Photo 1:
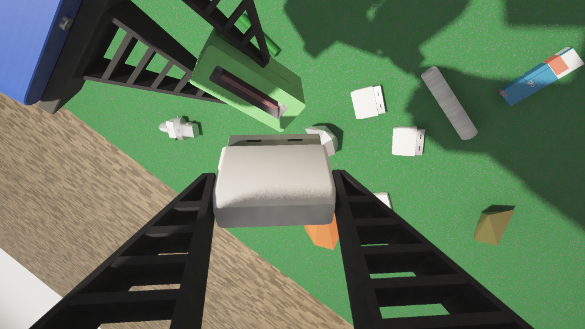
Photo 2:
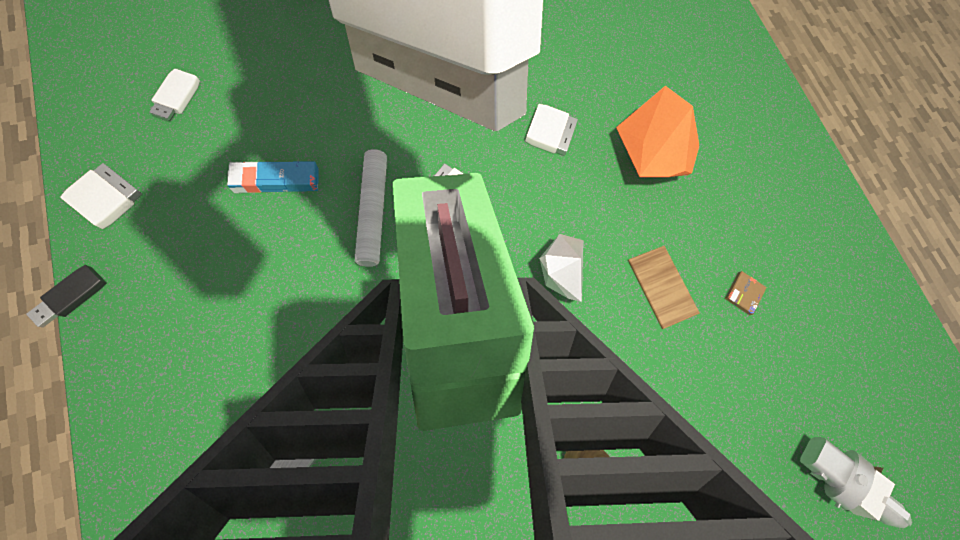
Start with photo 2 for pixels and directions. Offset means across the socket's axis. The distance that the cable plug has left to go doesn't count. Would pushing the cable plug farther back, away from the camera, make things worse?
Yes
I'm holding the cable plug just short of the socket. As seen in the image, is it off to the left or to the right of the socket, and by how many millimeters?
To the left, 1.6 mm
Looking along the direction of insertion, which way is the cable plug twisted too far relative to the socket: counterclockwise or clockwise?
counterclockwise
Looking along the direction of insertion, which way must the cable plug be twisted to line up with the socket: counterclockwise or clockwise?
clockwise
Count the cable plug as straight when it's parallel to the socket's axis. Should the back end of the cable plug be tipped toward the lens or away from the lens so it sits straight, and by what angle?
Away from the lens, 3.9°
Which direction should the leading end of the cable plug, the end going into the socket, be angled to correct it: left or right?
left
